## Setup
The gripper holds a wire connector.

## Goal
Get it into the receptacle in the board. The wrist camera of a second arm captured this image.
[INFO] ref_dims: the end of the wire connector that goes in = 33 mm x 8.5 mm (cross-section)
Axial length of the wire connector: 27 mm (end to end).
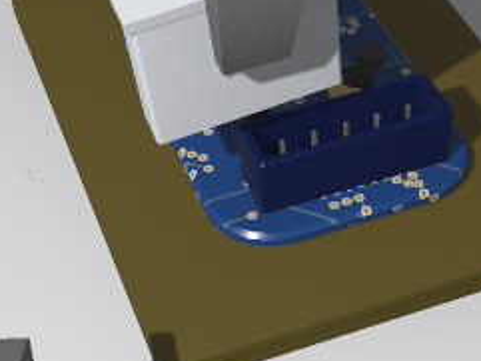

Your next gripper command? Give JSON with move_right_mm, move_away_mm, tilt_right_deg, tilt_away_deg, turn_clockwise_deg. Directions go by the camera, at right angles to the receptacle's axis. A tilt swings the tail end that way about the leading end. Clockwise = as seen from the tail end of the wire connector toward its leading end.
{"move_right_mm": 17.4, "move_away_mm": 3.4, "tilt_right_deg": 3, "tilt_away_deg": 5, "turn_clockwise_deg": 0}
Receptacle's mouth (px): (345, 117)
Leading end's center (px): (243, 98)
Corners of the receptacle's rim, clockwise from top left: (247, 126), (422, 77), (444, 108), (265, 158)
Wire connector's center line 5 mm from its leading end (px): (240, 76)
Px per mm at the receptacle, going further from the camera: 3.8
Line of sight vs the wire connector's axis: 45.9°
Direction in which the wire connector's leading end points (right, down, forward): [0.09, 0.59, 0.80]
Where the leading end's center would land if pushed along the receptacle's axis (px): (246, 133)
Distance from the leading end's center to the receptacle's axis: 17.8 mm
